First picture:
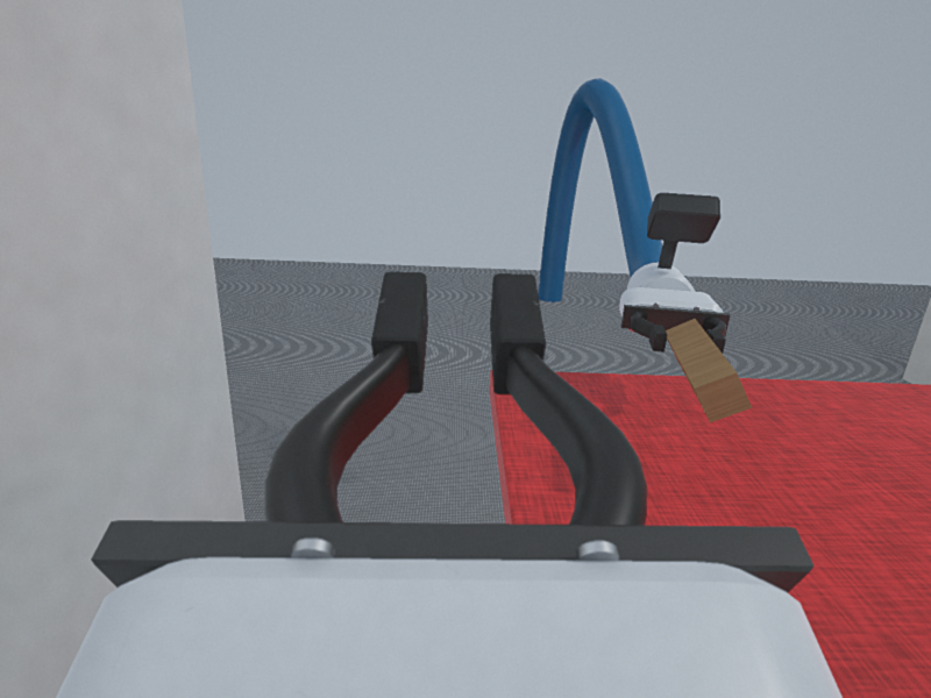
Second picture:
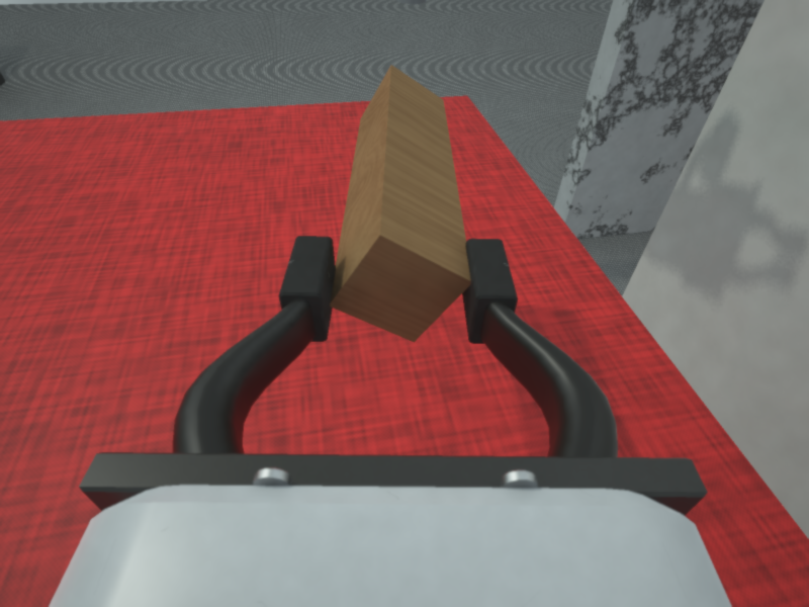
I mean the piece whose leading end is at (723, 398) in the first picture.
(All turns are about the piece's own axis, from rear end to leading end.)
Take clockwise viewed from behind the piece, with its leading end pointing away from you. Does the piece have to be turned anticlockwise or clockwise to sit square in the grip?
anticlockwise
